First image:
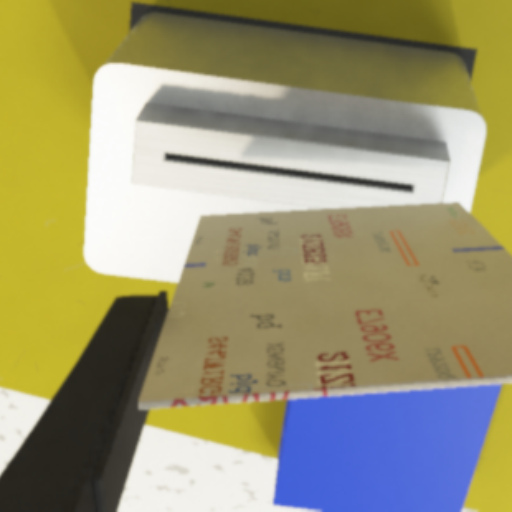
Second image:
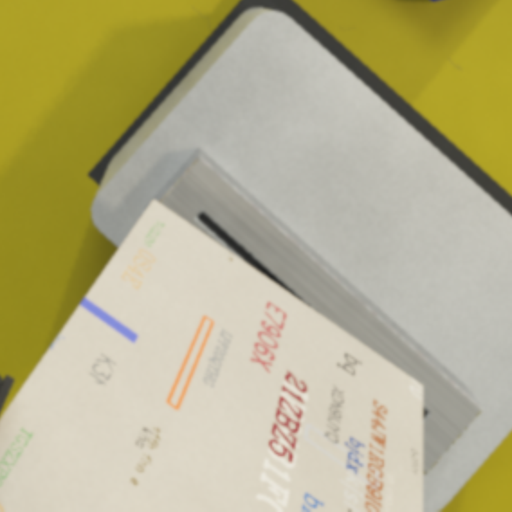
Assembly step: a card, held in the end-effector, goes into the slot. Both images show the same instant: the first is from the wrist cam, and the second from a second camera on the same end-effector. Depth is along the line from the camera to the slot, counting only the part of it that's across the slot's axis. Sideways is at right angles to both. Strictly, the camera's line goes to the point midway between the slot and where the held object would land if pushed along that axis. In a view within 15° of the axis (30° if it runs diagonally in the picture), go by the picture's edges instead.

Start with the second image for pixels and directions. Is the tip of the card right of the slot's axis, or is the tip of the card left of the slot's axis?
Left
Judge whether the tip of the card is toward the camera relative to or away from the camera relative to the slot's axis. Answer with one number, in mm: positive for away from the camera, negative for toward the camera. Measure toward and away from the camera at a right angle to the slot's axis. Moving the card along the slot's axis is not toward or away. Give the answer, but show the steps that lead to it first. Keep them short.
The second image: tip at (284, 292), slot at (313, 316)
The first image: tip at (331, 210), slot at (289, 173)
Let g be the gap along the axis, d the offset away from the second image's camera, and s the offset to the right in the second image
s ≈ -3.2 mm
In the second image it looks -5.2 mm out along the axis: 0.34 g + 0.94 d + 0.02 s = -5.2
In the first image it looks 6.2 mm out along the axis: 0.46 g - 0.4 d + 0.79 s = 6.2
Solving: g = 10.8 mm, d = -9.4 mm
So: -9.4
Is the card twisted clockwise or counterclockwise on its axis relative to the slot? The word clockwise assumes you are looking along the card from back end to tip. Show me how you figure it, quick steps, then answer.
Across its tip, its midline runs from (159, 205) to (413, 381)
Matched to the slot, that would run from (172, 188) to (398, 397)
So it's rolled about 9° counterclockwise
So: Counterclockwise
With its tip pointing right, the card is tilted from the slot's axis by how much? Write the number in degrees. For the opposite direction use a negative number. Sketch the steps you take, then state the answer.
Tip at (284, 292)
50 mm back along its center line: (226, 494)
If it were straight, that would be at (330, 426)
The difference has a component of 122.3 px left
At about 8.54 px/mm, that's 122.3 / 8.54 = 14.3 mm
Its back end leans asin(14.3 / 50) = 17° that way, so its tip points right
So: 17
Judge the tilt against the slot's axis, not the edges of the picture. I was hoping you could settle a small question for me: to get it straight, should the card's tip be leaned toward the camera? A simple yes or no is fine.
No
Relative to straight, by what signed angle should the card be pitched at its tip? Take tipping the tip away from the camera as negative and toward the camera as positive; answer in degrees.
-5°
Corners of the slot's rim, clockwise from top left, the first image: (168, 153), (410, 185), (409, 191), (167, 160)
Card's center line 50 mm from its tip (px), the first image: (354, 285)
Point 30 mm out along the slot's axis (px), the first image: (277, 247)
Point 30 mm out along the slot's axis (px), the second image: (340, 384)
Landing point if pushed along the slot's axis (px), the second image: (278, 273)
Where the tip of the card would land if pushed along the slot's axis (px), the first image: (333, 185)
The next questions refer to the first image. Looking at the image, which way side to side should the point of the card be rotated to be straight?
Right
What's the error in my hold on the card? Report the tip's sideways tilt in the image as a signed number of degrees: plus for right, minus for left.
-4°
